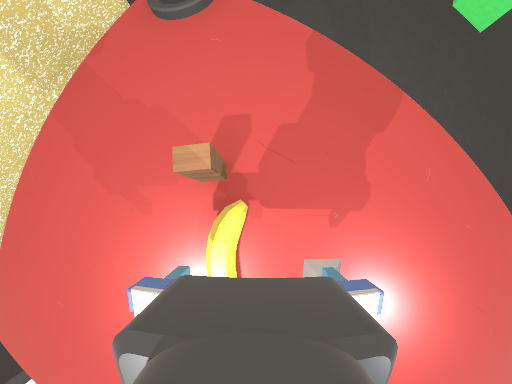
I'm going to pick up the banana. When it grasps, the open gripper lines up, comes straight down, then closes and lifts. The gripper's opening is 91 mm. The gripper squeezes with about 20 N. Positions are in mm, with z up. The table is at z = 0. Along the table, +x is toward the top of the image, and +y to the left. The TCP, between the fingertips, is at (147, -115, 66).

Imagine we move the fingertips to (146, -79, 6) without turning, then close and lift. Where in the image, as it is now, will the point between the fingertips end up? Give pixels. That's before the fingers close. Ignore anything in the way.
(217, 256)

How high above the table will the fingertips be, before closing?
6 mm

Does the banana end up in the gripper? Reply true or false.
true

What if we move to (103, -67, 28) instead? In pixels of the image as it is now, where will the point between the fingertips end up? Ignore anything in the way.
(202, 307)

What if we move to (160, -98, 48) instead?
(233, 252)

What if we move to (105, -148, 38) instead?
(295, 311)

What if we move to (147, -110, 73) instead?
(248, 279)
